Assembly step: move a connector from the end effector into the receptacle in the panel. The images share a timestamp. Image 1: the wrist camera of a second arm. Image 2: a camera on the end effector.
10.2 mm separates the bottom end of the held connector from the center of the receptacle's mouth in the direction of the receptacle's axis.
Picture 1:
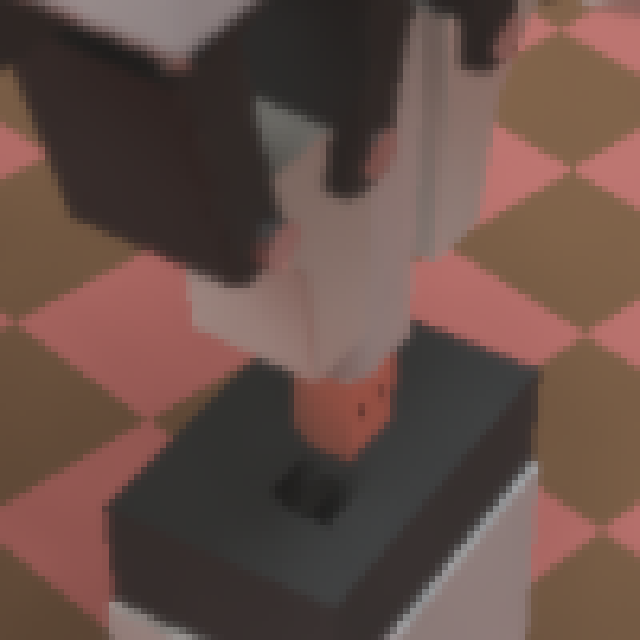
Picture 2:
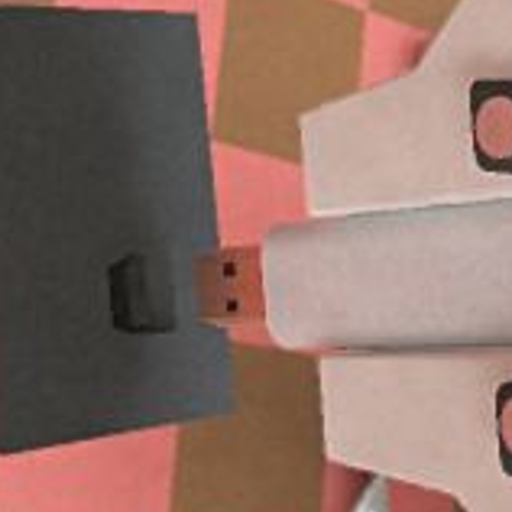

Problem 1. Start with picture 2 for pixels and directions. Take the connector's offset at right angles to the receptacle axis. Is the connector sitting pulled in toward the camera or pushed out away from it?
Pushed out away from the camera, 3 mm.

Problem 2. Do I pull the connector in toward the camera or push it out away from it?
Pull it in toward the camera, 3 mm.

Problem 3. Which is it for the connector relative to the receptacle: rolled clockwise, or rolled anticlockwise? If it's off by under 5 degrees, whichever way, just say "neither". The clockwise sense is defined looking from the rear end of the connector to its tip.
neither

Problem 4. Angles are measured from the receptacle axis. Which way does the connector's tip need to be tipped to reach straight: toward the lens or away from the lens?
Away from the lens, by 2°.

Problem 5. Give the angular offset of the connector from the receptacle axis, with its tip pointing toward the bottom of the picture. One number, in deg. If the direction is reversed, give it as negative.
-1

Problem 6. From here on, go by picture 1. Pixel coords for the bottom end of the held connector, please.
[339, 426]

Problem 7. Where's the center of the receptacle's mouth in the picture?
[317, 488]

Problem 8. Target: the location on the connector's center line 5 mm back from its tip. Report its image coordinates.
[341, 391]

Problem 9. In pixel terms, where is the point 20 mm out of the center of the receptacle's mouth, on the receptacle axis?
[315, 345]

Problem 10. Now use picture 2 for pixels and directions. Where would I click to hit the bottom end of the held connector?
[222, 287]

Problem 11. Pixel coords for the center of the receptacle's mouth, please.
[142, 294]

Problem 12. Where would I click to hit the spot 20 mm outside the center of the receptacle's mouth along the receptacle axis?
[261, 285]

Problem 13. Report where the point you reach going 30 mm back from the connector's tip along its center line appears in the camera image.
[445, 275]

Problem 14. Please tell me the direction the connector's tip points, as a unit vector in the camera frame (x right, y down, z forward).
[-0.67, 0.09, 0.74]

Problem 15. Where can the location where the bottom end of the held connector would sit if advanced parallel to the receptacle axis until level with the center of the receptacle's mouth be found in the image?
[164, 291]

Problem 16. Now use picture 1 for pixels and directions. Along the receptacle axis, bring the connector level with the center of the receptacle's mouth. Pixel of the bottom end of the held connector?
[340, 497]

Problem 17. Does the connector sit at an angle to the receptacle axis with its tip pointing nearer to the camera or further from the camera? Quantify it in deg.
Further, 2 degrees

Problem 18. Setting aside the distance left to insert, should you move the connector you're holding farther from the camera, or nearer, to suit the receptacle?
Farther

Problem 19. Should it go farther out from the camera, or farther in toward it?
Farther out from the camera, 2 mm.
